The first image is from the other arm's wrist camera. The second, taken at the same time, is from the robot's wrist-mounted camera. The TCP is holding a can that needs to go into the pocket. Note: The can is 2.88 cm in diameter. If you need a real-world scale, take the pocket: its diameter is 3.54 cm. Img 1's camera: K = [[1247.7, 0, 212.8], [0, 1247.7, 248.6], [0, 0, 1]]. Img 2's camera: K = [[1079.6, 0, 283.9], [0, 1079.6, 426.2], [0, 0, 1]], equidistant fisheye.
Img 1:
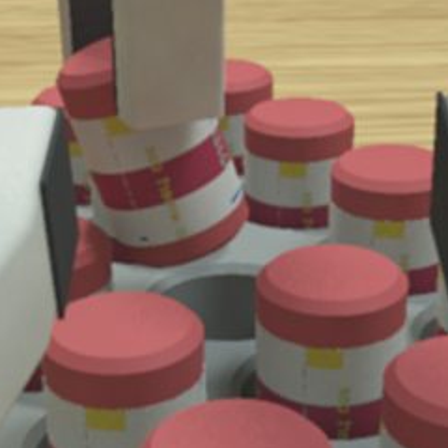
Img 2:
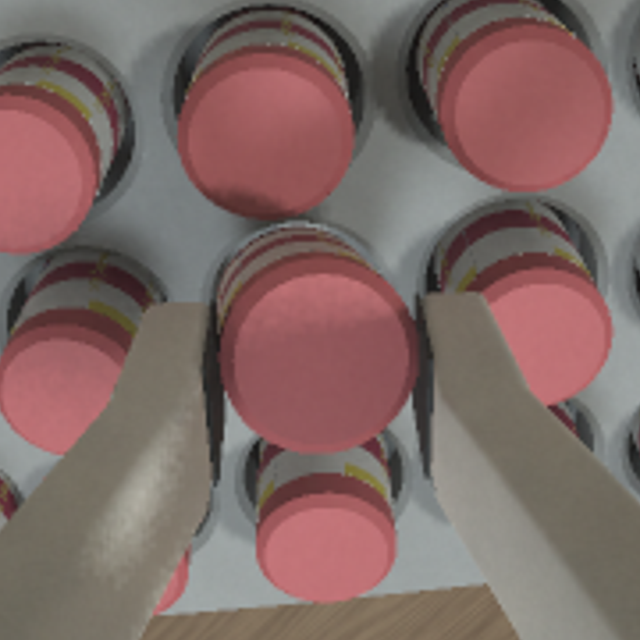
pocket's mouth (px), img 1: (229, 299)
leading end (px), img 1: (188, 238)
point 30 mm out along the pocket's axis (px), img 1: (227, 175)
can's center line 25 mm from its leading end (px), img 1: (150, 135)
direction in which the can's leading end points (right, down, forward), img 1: [0.31, 0.86, 0.41]
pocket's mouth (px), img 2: (299, 308)
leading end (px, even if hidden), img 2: (296, 304)
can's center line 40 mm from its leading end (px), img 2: (318, 353)
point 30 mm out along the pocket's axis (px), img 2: (299, 386)
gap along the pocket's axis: 16.8 mm
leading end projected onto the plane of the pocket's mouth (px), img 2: (296, 265)
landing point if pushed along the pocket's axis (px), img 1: (190, 307)
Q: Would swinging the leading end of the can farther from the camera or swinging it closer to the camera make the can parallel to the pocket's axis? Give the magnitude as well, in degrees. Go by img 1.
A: closer, 0.7 degrees
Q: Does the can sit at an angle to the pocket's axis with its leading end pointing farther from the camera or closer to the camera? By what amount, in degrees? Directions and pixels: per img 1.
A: farther, 0.7 degrees
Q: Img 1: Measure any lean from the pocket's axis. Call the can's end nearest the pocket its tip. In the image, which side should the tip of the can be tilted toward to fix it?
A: Left
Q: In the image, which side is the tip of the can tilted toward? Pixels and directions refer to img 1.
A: Right
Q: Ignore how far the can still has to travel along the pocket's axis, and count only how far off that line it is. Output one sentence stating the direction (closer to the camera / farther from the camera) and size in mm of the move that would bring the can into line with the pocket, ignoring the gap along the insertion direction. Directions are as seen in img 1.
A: Move it 3.5 mm farther from the camera.
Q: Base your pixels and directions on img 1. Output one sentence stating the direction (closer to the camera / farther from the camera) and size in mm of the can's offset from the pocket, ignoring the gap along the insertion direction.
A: The can is 3.5 mm closer to the camera.
